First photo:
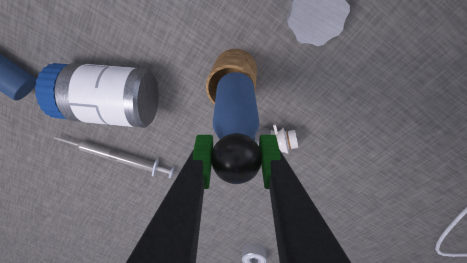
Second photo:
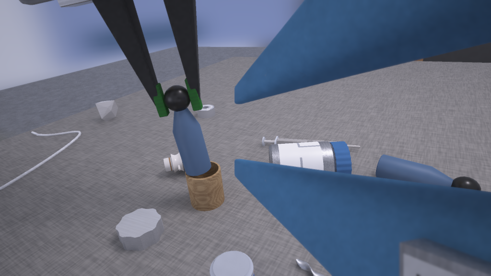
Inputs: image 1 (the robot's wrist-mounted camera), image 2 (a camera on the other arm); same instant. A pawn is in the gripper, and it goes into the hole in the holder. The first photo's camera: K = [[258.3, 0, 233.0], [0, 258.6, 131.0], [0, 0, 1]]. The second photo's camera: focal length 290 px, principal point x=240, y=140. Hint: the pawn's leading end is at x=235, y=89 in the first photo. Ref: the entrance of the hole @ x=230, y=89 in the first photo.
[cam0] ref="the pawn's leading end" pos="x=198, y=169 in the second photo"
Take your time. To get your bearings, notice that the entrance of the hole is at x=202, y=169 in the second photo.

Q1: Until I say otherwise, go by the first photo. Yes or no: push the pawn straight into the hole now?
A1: No. Swing the pawn's tail end 6° left, pivoting on its leading end. Move the pawn 2.9 mm left. Then guide it straight in.
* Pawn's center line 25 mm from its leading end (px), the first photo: x=235, y=110
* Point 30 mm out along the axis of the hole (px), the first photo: x=223, y=115
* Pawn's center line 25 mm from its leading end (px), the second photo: x=190, y=142
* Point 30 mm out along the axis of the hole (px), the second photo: x=197, y=137
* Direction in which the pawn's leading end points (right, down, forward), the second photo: [0.19, 0.88, 0.43]
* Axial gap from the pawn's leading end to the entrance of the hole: 1.2 mm
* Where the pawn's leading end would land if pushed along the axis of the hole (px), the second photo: x=198, y=170
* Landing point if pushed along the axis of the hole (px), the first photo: x=235, y=88
